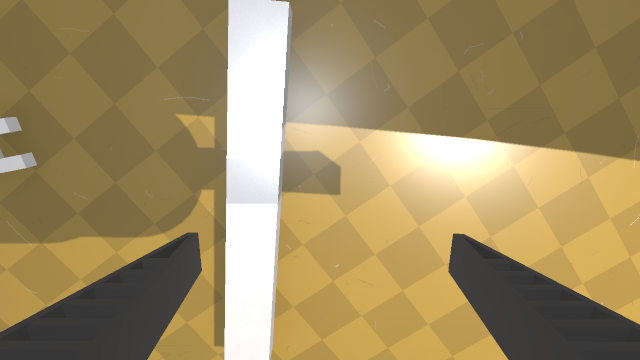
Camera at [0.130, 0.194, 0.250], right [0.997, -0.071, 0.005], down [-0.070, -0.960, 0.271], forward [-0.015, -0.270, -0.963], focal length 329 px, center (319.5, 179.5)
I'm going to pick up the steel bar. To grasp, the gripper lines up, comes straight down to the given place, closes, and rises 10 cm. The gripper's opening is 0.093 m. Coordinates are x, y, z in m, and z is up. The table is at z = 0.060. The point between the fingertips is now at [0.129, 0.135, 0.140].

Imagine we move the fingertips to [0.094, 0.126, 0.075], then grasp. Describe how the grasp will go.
It's held firmly, and lifts cleanly.
